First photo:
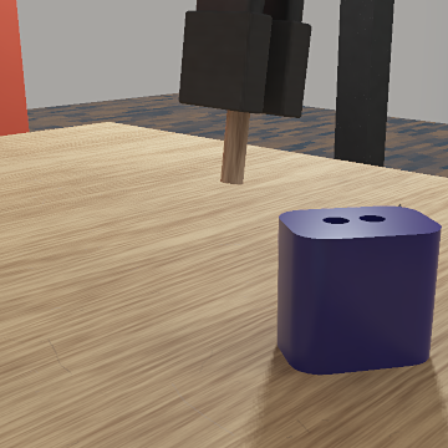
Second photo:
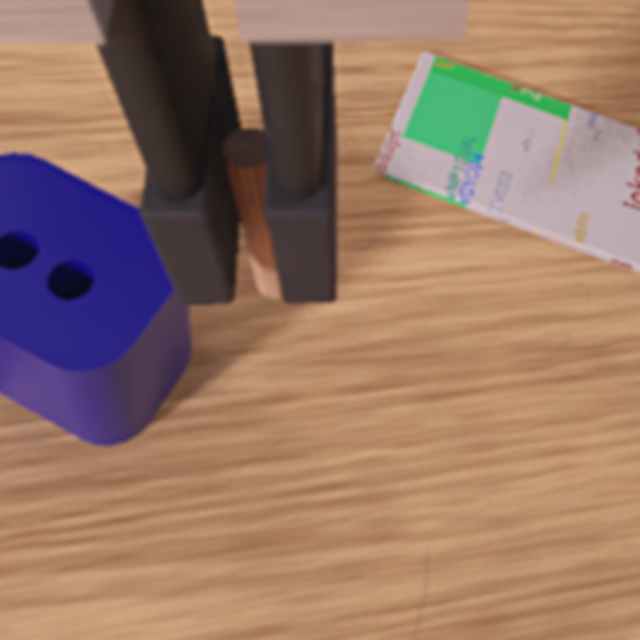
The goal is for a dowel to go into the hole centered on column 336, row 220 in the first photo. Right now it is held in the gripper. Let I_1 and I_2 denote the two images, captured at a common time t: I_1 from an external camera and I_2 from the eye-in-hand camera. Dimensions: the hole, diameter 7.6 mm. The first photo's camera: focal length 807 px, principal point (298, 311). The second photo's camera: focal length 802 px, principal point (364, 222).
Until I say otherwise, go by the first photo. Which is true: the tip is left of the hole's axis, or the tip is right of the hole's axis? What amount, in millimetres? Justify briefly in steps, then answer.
Tip at (231, 182), hole at (336, 220)
Gap along the axis ≈ 14.2 mm
Pushed straight in, it lands at (232, 236)
Its miss has a component of 103.4 px left
Scale that way ≈ 3.69 px/mm
Offset = 103.4 / 3.69 = 28.0 mm
Answer: 28.0 mm left
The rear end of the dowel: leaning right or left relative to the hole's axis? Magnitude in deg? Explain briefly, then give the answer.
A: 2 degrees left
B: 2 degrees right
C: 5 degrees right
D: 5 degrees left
Tip at (231, 182)
10 mm back along its center line: (235, 142)
If it were straight, that would be at (231, 143)
The difference has a component of 3.8 px right
At about 4.01 px/mm, that's 3.8 / 4.01 = 0.9 mm
Its rear end leans asin(0.9 / 10) = 5° that way, so its tip points left
Answer: C
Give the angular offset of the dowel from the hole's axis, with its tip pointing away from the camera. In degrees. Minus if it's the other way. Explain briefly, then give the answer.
Tip at (231, 182)
10 mm back along its center line: (235, 142)
If it were straight, that would be at (231, 143)
The difference has a component of 0.9 px away from the camera
At about 0.74 px/mm, that's 0.9 / 0.74 = 1.2 mm
Its rear end leans asin(1.2 / 10) = 7° that way, so its tip points towards the camera
Answer: -7
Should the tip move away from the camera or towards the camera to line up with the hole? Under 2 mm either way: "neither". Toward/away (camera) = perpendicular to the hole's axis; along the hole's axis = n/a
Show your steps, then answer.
The first photo: tip at (231, 182), hole at (336, 220)
The second photo: tip at (275, 281), hole at (70, 279)
Let g be the gap along the axis, d the offset away from the first photo's camera, and s the offset to the right in the first photo
s ≈ -28.0 mm
In the first photo it looks 8.5 mm out along the axis: 0.97 g + 0.26 d + 0.02 s = 8.5
In the second photo it looks 27.8 mm across the axis (right is positive): -0.92 d - 0.4 s = 27.8
Solving: g = 14.2 mm, d = -18.0 mm
Answer: Away
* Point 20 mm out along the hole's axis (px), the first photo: (339, 149)
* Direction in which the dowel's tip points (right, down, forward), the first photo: [-0.12, 0.96, 0.25]
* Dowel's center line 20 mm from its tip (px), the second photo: (261, 212)
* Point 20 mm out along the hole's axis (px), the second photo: (50, 214)
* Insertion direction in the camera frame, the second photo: [-0.16, 0.53, 0.83]
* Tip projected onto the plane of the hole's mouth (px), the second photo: (270, 321)
